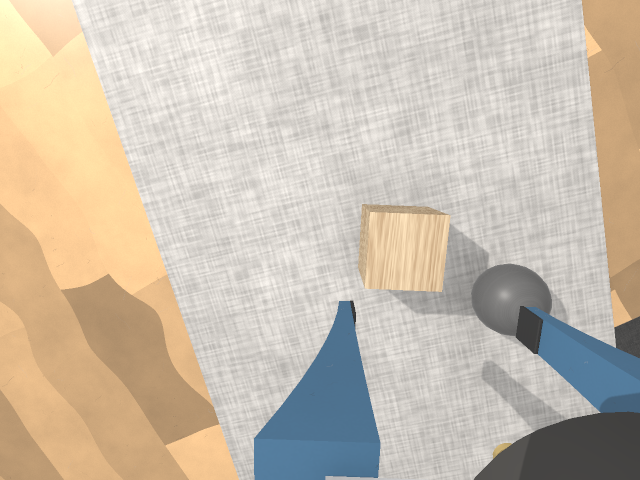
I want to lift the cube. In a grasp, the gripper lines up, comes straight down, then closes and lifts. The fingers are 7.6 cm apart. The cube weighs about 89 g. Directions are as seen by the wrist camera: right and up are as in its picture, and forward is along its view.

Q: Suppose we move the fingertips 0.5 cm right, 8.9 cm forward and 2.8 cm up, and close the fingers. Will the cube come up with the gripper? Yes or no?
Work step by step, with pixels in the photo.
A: Open fingertips: [348, 250] and [455, 253]
Their height above the table: 3.9 cm
Way in: clear.
The fingers overlap it by 1.4 cm from their tips.
Width at the pads: 5.2 cm
Once gripped, the pads press on it head-on.
Weight: about 89 g
Center of mass: [398, 244], 0.3 cm horizontally from the middle of where it's gripped
The pads can hold that.
Answer: Yes
